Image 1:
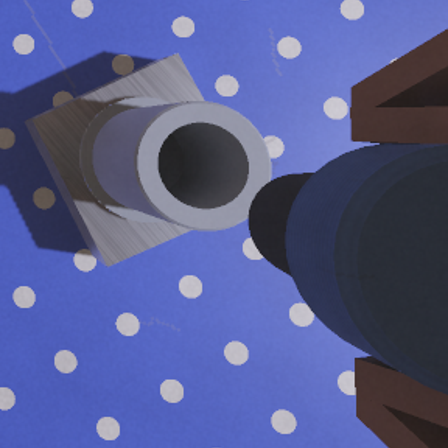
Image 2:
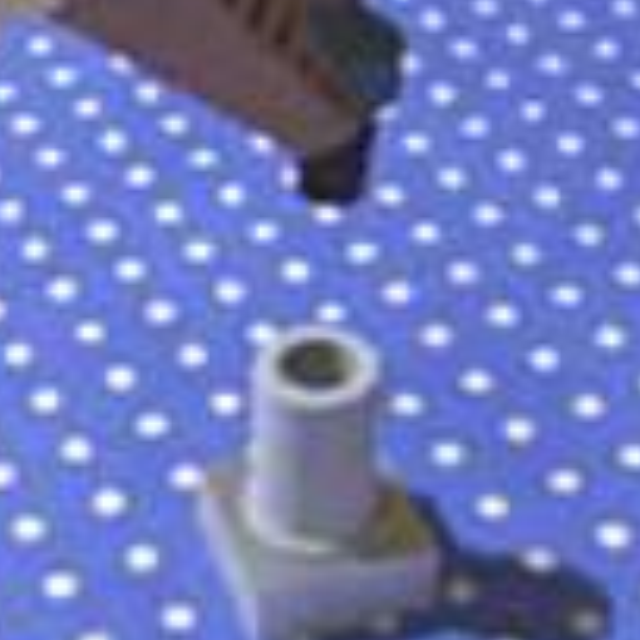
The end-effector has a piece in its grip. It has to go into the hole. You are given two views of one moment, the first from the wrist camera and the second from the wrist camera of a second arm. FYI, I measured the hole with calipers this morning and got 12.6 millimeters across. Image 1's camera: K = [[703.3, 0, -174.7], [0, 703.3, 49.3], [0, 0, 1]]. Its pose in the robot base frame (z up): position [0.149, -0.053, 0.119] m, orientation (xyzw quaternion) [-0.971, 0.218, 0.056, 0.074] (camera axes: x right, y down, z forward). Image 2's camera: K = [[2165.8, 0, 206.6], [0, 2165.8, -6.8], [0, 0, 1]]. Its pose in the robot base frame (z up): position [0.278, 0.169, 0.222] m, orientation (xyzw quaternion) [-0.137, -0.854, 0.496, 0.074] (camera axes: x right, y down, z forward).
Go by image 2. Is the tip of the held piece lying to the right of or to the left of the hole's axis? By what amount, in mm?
1.2 mm right
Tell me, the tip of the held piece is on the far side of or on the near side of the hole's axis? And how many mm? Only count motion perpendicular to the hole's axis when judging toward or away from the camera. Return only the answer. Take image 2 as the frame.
4.9 mm to the far side
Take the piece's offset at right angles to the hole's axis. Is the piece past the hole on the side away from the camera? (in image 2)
Yes
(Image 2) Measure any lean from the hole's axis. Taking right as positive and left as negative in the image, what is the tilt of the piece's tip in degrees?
-4°
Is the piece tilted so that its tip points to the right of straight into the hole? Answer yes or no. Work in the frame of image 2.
no
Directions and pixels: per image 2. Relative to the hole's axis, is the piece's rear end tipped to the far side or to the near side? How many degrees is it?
0°
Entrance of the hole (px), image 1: (202, 165)
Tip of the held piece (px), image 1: (304, 224)
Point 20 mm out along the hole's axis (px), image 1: (267, 172)
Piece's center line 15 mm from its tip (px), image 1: (383, 246)
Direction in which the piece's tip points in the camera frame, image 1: [0.21, 0.12, 0.97]
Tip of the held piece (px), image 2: (329, 187)
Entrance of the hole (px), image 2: (317, 364)
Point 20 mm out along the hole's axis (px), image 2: (319, 259)
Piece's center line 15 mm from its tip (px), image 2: (339, 103)
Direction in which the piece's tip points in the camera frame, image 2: [-0.06, 0.86, 0.51]
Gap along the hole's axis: 29.5 mm
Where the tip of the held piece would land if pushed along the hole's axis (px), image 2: (326, 344)
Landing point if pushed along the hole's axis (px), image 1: (198, 199)
